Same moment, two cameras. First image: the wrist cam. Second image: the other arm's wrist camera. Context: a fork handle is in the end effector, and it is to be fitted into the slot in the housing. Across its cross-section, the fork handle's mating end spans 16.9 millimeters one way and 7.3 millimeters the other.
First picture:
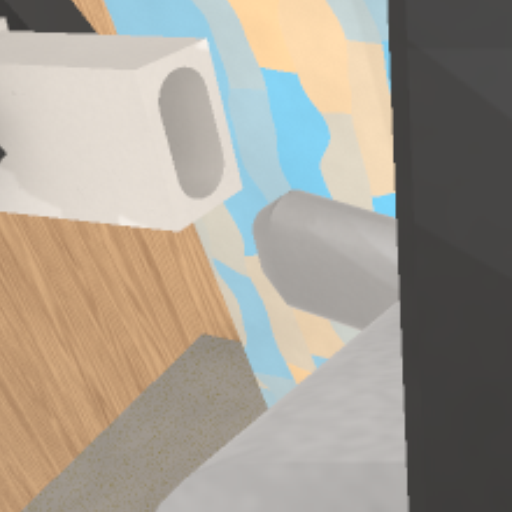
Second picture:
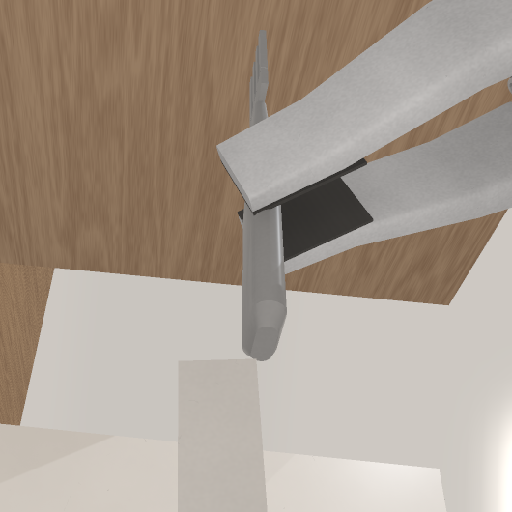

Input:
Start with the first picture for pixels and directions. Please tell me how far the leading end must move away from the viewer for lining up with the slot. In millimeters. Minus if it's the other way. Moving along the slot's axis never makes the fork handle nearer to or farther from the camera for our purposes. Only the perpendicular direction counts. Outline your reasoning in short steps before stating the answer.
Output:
The first picture: leading end at [269, 241], slot at [192, 133]
The second picture: leading end at [264, 344], slot at [218, 394]
Let g be the gap along the axis, d the offset away from the first picture's camera, and s the offset downward in the first picture
s ≈ 12.7 mm
In the first picture it looks 9.7 mm out along the axis: 0.74 g + 0.67 d - 0.04 s = 9.7
In the second picture it looks 10.0 mm out along the axis: 0.86 g - 0.25 d - 0.45 s = 10.0
Solving: g = 17.2 mm, d = -3.7 mm
Answer: 3.7
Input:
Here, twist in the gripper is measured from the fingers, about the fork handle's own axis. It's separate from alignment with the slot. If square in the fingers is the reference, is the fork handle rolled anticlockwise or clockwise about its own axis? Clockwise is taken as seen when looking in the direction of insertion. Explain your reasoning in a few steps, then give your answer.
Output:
Across its leading end, its midline runs from [257, 252] to [280, 230]
Square in the fingers, that would run from [257, 246] to [281, 236]
So it's rolled about 22° anticlockwise
Answer: Anticlockwise
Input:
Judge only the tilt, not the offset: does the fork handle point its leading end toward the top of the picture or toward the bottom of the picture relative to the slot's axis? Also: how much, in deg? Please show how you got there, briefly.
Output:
Leading end at [269, 241]
10 mm back along its center line: [337, 262]
If it were straight, that would be at [338, 248]
The difference has a component of 14.0 px toward the bottom of the picture
At about 8.45 px/mm, that's 14.0 / 8.45 = 1.7 mm
Its back end leans asin(1.7 / 10) = 10° that way, so its leading end points toward the top of the picture
Answer: Up, 10°
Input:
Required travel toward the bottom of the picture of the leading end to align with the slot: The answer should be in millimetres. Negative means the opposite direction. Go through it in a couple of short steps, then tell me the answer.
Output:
Leading end at [269, 241], slot at [192, 133]
Gap along the axis ≈ 17.2 mm
Pushed straight in, it lands at [157, 228]
Its miss has a component of 97.5 px toward the bottom of the picture
Scale that way ≈ 7.69 px/mm
Offset = 97.5 / 7.69 = 12.7 mm
Answer: -12.7
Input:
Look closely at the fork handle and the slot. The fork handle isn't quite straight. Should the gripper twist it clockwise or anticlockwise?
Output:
clockwise
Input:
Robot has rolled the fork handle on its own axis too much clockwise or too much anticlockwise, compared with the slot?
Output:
anticlockwise
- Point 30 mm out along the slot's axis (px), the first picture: [389, 148]
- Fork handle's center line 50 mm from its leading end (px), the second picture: [260, 202]
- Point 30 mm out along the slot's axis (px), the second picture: [214, 268]
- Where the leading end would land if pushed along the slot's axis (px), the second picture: [270, 418]
